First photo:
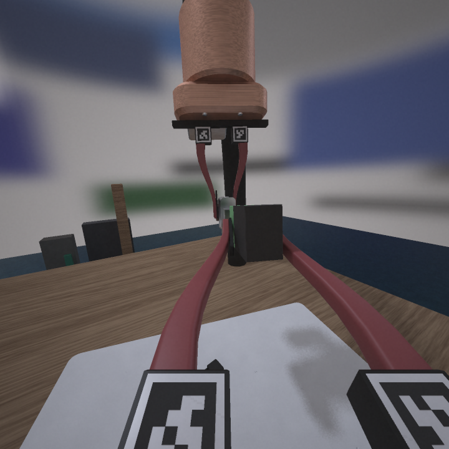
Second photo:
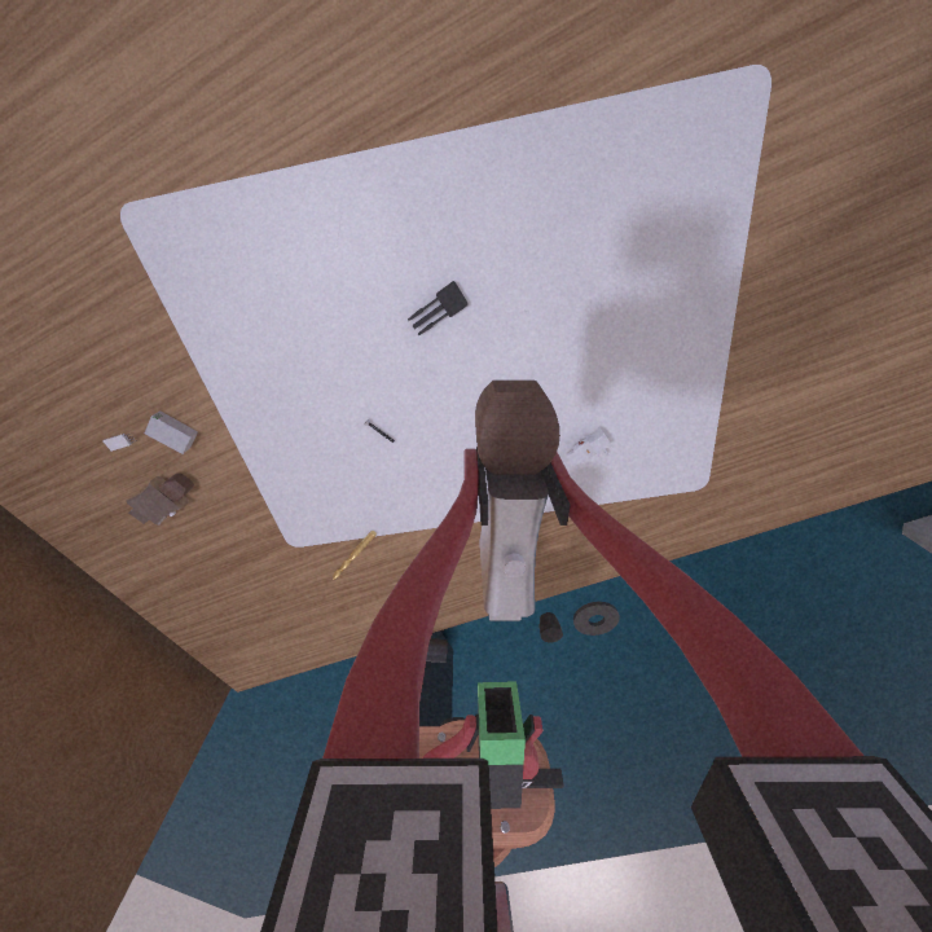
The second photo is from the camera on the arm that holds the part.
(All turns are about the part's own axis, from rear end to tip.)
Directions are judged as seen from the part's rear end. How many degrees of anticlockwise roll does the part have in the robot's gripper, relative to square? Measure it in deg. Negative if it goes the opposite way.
0
